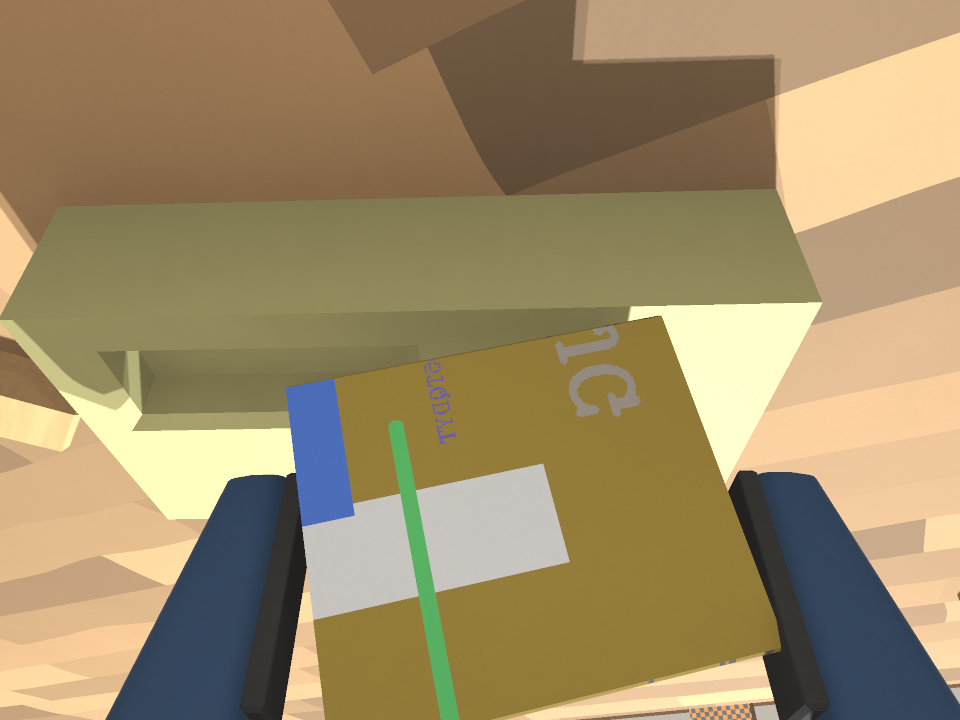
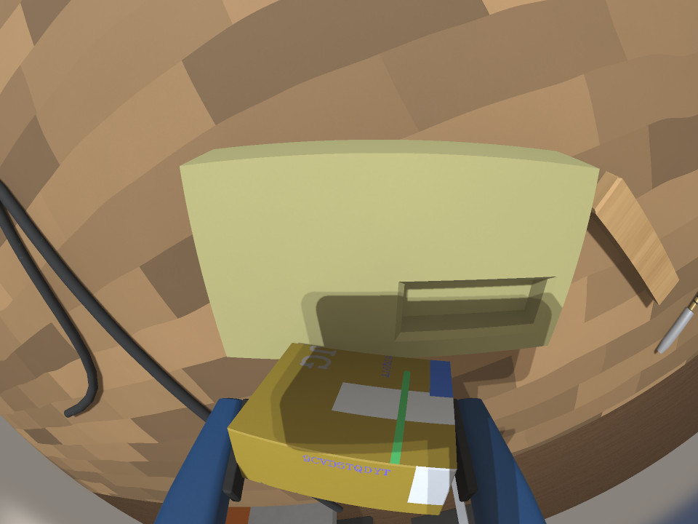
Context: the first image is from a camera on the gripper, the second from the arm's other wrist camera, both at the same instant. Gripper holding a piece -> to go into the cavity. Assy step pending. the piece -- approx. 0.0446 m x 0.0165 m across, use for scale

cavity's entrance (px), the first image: [263, 391]
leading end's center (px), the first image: [476, 377]
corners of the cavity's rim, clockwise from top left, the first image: [91, 360], [405, 354], [416, 419], [138, 424]
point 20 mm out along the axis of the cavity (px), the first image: [237, 512]
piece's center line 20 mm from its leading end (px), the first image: [514, 533]
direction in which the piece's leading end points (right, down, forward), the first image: [-0.22, -0.89, 0.41]
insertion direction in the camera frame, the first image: [0.00, -0.79, 0.61]
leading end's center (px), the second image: [367, 377]
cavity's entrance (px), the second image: [478, 310]
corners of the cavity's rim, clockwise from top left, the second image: [405, 288], [550, 282], [535, 327], [401, 336]
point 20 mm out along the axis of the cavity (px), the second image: [502, 357]
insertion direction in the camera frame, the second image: [0.00, -0.47, 0.88]
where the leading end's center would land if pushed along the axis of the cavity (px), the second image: [366, 354]
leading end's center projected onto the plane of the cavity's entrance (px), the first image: [476, 320]
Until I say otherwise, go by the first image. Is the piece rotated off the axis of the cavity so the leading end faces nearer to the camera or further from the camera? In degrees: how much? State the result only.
10° nearer
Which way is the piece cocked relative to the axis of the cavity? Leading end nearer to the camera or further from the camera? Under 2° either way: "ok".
nearer
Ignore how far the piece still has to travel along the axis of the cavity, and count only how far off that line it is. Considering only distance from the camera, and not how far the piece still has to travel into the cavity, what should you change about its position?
Move it farther from the camera
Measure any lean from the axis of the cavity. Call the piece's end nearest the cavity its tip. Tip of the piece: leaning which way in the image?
Left
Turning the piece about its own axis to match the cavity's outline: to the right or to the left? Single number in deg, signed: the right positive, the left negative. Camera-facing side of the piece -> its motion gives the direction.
-1
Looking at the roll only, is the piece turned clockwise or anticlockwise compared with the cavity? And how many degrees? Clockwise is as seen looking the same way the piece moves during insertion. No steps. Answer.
1° clockwise
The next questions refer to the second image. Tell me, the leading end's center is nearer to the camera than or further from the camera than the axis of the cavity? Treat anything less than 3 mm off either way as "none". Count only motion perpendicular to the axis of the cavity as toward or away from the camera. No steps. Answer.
further
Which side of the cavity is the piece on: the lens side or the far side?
the far side
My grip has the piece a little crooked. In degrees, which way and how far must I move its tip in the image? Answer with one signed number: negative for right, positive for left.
8°
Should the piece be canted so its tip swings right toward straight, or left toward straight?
Left
